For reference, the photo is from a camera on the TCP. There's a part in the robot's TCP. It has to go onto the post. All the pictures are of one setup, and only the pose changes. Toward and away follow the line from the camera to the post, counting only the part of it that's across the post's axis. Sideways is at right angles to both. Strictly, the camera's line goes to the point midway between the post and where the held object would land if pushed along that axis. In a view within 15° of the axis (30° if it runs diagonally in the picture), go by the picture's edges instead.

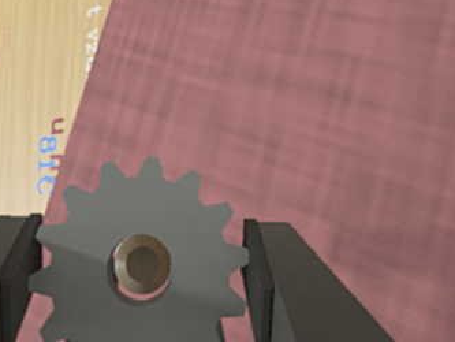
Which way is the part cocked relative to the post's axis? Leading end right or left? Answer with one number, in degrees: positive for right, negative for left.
0
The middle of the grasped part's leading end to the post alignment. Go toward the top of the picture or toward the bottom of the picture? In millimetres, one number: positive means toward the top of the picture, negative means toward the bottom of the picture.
0
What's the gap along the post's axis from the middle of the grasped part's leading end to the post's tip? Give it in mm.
Unclear from nearly end-on: probably 0 to 11 mm. A side view would settle it.

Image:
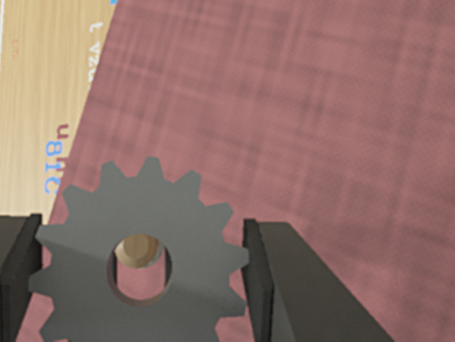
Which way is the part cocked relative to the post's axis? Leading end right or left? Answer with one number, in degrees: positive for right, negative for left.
0
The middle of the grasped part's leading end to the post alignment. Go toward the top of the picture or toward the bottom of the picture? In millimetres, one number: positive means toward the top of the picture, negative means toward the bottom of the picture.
1
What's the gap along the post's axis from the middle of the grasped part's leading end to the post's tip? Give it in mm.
Unclear from nearly end-on: probably 26 to 39 mm. A side view would settle it.

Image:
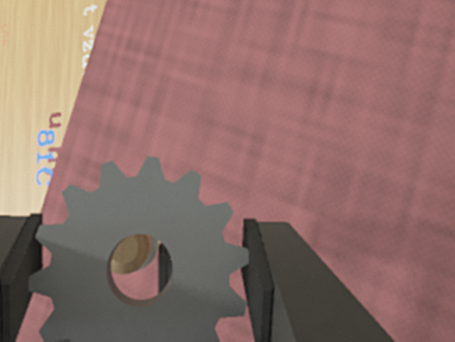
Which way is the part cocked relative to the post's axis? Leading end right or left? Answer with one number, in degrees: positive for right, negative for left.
0
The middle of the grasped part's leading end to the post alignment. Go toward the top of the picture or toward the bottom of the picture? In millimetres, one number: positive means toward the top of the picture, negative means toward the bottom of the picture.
1
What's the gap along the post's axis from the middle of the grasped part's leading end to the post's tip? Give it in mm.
Unclear from nearly end-on: probably 11 to 22 mm. A side view would settle it.

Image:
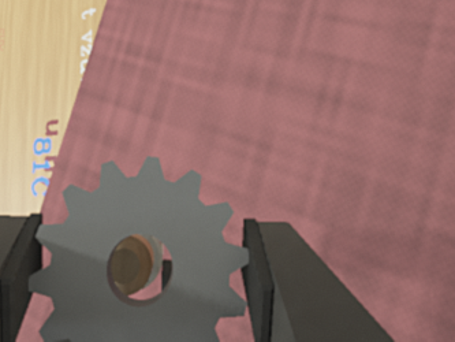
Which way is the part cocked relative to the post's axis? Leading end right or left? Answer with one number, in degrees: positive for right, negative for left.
0
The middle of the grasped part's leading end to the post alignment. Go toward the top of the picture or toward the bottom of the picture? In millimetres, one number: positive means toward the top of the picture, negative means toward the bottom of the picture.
0
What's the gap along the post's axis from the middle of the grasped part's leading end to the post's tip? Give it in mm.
Unclear from nearly end-on: probably 1 to 12 mm. A side view would settle it.

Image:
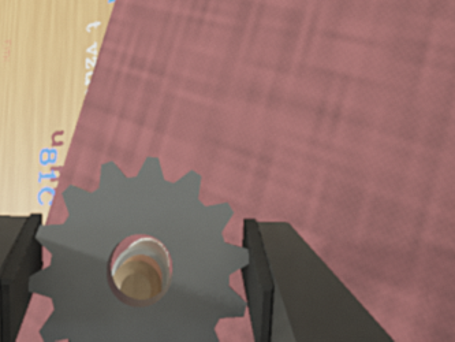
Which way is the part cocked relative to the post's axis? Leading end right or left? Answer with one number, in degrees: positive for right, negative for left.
0
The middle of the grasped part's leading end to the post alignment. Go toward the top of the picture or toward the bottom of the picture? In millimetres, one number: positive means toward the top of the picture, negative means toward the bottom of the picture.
-4
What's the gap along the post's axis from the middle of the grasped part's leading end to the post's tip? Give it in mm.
Unclear from nearly end-on: probably 9 to 20 mm. A side view would settle it.

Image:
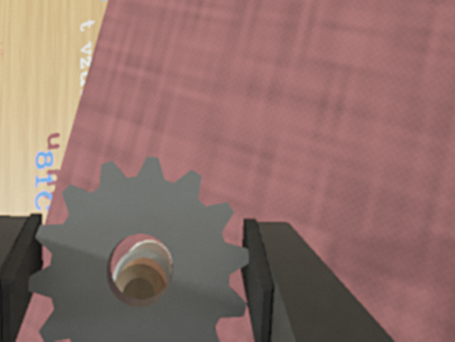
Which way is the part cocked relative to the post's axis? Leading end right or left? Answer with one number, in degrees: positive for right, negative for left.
0
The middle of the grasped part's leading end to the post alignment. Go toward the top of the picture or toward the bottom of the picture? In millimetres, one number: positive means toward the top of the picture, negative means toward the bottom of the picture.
-4
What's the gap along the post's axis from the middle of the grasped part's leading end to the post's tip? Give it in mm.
Unclear from nearly end-on: probably 3 to 14 mm. A side view would settle it.

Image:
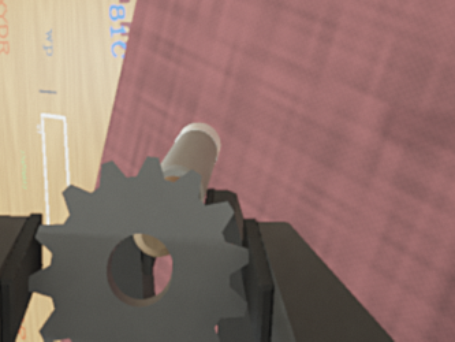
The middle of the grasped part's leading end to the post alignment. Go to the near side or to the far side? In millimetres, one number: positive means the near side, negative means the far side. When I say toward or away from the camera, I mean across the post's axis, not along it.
0
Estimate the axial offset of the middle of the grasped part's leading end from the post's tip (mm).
11 mm

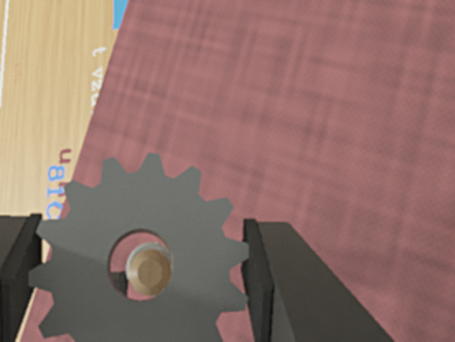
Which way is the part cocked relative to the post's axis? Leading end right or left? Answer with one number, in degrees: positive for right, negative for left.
-1
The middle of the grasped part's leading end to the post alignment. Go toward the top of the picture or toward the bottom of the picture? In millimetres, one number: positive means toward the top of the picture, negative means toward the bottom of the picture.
-2
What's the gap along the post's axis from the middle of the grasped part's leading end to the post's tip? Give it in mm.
Unclear from nearly end-on: probably 30 to 43 mm. A side view would settle it.
